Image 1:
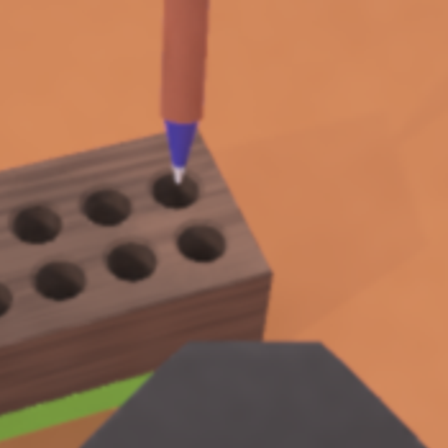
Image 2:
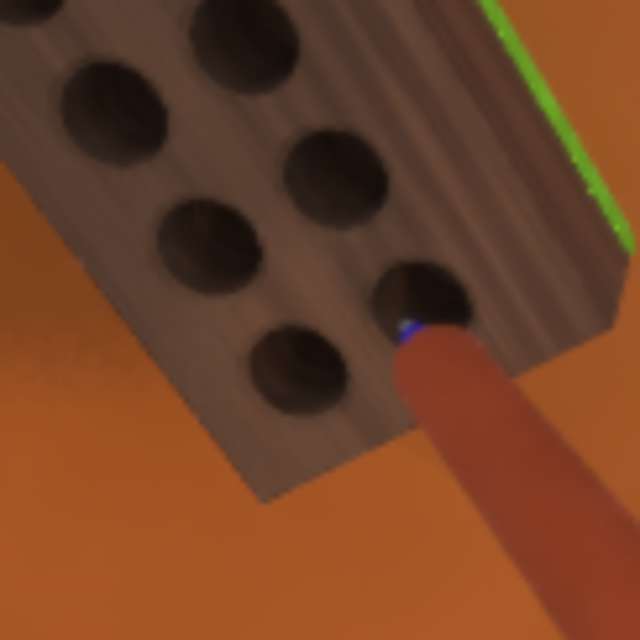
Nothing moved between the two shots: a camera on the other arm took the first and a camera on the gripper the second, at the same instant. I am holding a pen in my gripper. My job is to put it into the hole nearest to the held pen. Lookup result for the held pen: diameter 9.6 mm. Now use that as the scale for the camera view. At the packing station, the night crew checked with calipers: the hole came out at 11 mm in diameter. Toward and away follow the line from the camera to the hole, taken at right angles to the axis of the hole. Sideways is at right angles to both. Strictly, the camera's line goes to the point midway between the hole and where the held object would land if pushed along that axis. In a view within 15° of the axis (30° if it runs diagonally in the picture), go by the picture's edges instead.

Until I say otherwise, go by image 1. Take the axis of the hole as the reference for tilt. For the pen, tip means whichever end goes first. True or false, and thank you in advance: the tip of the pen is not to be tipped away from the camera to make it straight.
False
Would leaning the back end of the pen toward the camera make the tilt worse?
No
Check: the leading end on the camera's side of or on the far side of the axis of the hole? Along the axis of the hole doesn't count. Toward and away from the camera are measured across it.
camera's side
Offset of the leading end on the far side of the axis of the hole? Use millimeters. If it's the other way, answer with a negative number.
-0.9
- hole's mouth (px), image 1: [176, 187]
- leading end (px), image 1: [178, 182]
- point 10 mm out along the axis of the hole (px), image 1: [177, 157]
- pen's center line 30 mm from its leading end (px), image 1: [184, 52]
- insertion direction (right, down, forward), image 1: [-0.09, 0.57, 0.81]
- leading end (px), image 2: [406, 325]
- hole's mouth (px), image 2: [419, 311]
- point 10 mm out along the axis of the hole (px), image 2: [401, 344]
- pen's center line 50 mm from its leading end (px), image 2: [534, 491]
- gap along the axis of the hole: 3.0 mm
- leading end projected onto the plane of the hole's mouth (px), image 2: [411, 316]
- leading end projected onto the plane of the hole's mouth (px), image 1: [177, 191]
